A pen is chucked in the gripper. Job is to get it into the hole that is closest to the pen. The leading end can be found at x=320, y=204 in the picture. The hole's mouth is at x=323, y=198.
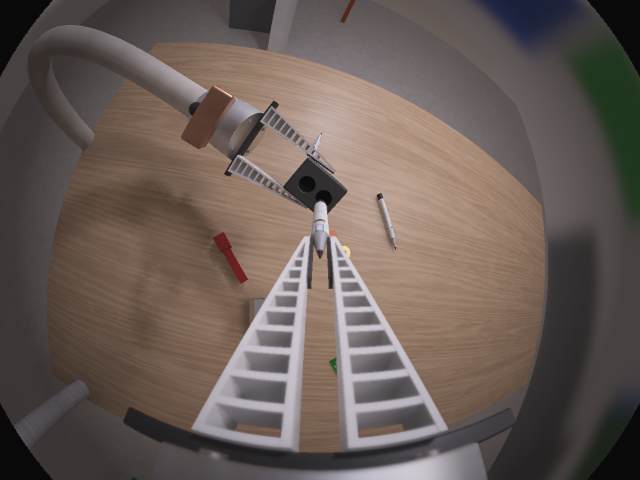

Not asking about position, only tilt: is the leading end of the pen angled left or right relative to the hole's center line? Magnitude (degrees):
Right, 1 degree

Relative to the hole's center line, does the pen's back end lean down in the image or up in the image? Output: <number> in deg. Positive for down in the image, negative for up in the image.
1

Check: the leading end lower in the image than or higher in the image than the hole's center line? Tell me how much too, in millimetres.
Lower, 4 mm

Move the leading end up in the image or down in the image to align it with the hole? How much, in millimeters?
Up, 4 mm
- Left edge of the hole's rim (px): x=315, y=198
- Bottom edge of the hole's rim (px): x=323, y=206
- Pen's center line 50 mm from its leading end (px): x=320, y=219
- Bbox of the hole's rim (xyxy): [315, 190, 331, 206]
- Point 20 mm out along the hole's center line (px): x=324, y=202
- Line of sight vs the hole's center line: 10 degrees
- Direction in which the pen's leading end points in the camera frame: [0.00, -0.37, 0.93]

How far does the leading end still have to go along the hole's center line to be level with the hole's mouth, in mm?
Hard to tell from nearly end-on: probably 0 to 20 mm. A look from the side would help.
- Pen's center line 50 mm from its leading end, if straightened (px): x=321, y=218
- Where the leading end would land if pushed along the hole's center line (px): x=320, y=202
